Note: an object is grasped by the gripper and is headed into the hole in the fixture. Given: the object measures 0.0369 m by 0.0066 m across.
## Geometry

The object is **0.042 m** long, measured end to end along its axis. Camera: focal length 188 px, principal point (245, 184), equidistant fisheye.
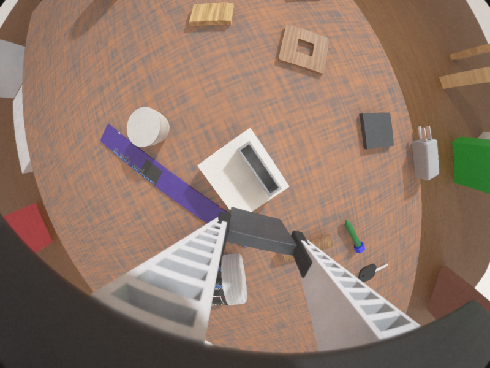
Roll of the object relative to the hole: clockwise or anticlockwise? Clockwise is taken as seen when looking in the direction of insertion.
anticlockwise

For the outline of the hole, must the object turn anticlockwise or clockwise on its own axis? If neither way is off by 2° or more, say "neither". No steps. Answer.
clockwise
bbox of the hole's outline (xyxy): [240, 144, 278, 193]
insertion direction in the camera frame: [-0.01, -0.21, 0.98]

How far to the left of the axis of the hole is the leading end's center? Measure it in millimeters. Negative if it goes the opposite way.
12.3

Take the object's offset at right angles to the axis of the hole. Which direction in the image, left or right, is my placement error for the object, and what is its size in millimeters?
Left, 12.3 mm

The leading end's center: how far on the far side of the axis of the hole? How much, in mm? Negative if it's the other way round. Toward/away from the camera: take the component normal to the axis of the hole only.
31.4

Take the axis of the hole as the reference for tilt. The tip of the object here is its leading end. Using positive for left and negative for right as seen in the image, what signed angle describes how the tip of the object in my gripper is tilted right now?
3°

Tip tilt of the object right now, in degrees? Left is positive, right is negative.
+3°
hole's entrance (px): (259, 169)
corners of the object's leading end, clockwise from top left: (231, 206), (280, 219), (277, 227), (228, 214)
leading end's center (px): (255, 217)
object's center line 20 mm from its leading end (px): (258, 227)
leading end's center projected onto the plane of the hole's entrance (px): (254, 214)
